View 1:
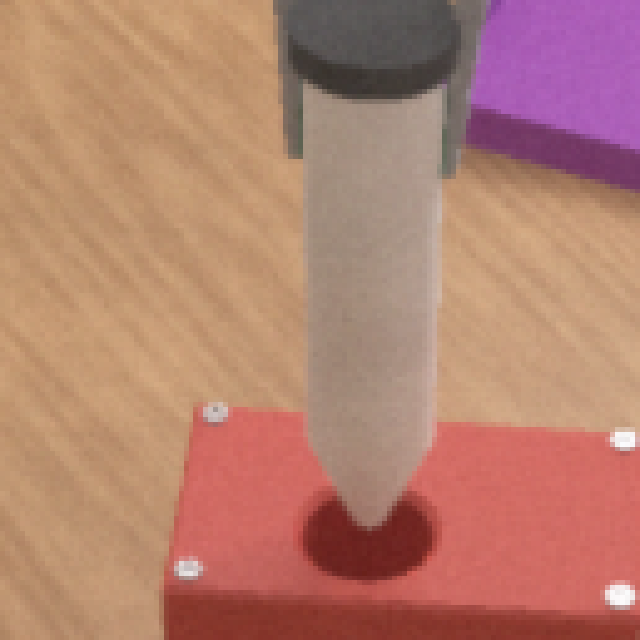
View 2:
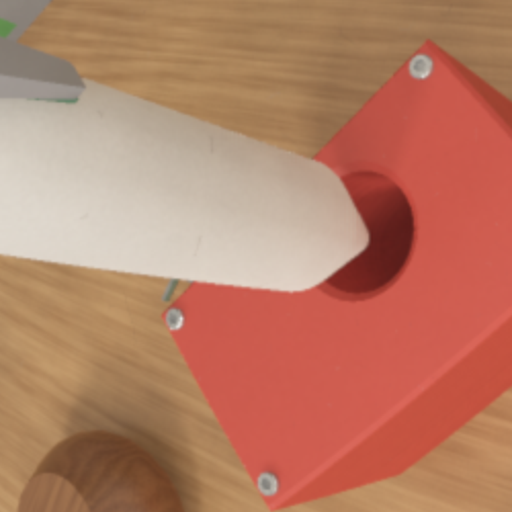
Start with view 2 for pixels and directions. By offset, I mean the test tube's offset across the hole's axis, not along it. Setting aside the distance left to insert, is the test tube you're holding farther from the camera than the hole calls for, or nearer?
Nearer
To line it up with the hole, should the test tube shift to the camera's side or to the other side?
the other side
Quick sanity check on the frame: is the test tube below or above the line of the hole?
Below
